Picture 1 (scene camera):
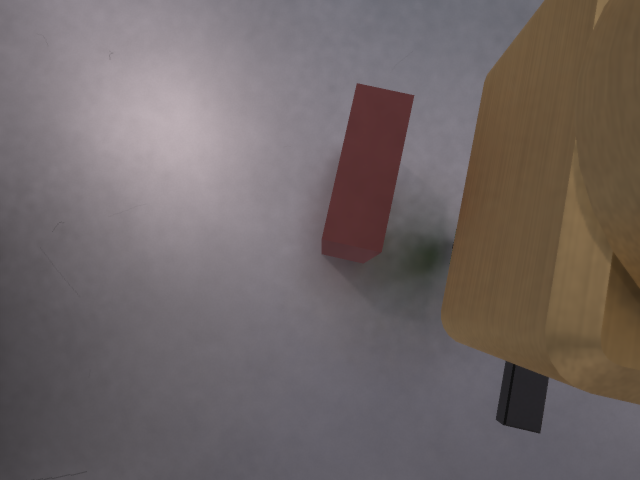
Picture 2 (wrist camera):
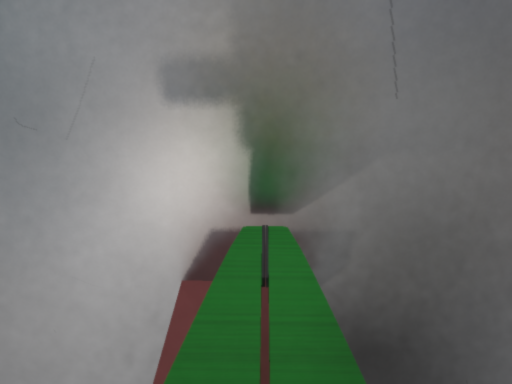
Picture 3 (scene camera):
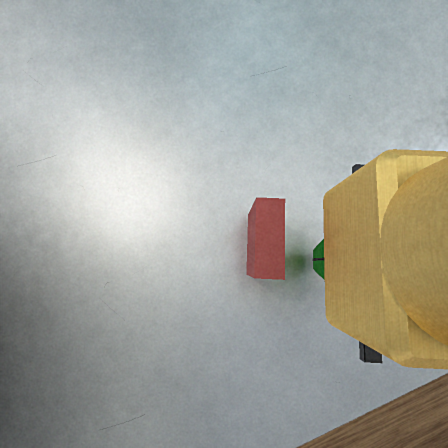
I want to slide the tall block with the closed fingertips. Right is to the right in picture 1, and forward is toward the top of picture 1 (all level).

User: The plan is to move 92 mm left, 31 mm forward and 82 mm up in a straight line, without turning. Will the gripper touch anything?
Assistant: Yes
